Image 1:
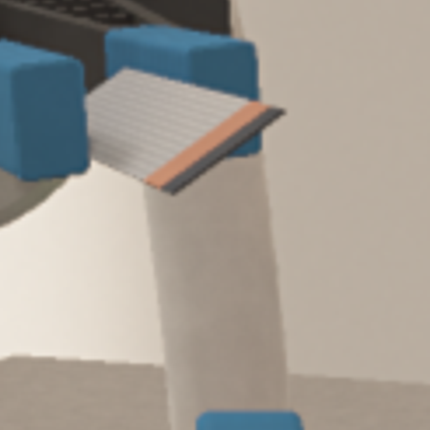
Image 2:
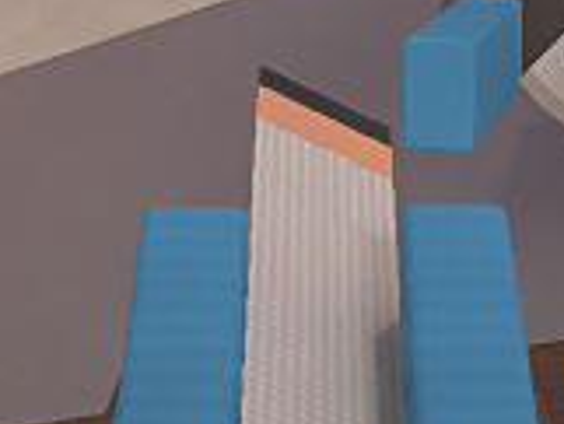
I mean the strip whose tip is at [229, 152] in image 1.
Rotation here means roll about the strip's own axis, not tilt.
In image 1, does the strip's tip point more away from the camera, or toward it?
Toward
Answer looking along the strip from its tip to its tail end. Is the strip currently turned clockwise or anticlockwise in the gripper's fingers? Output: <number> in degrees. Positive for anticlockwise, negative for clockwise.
30
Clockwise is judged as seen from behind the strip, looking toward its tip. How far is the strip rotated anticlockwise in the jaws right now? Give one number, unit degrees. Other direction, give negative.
-30
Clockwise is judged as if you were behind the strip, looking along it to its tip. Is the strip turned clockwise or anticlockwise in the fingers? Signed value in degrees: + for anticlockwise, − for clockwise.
-30
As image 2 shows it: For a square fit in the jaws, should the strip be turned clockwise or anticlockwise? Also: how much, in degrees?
30° anticlockwise
